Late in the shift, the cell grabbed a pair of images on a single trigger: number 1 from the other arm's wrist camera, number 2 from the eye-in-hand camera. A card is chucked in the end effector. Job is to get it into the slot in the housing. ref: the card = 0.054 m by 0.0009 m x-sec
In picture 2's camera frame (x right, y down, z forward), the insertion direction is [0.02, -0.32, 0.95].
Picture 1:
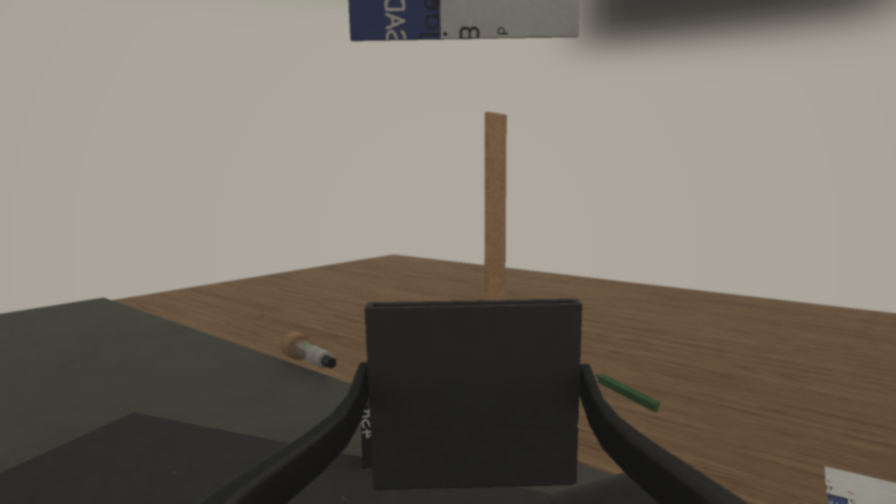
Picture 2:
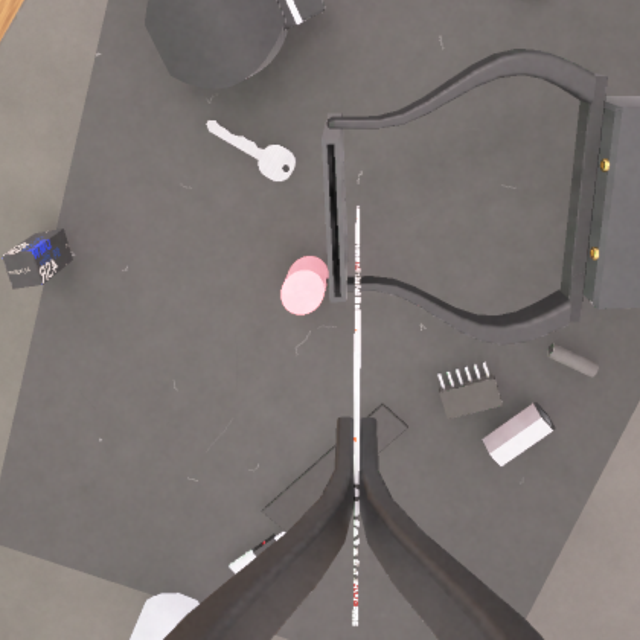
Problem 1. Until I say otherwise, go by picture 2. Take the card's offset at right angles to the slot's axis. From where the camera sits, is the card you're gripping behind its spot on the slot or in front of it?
Behind
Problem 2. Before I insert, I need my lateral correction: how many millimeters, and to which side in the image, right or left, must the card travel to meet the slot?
8 mm, left
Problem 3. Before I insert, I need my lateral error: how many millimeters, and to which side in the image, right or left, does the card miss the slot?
8 mm, right
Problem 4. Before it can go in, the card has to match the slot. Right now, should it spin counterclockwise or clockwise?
counterclockwise
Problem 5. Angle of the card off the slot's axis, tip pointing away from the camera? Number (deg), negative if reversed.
0
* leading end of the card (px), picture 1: (463, 39)
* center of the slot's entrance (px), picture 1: (473, 303)
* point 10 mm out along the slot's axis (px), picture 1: (473, 268)
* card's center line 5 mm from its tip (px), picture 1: (463, 16)
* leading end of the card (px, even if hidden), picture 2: (357, 302)
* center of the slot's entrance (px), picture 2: (334, 223)
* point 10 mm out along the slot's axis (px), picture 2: (333, 232)
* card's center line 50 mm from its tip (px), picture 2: (357, 393)
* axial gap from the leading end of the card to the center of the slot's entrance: 68 mm
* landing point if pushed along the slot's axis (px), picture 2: (358, 228)
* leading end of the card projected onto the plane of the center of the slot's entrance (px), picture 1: (466, 312)
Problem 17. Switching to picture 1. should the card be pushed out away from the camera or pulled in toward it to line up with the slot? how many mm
pushed out away from the camera, 8 mm
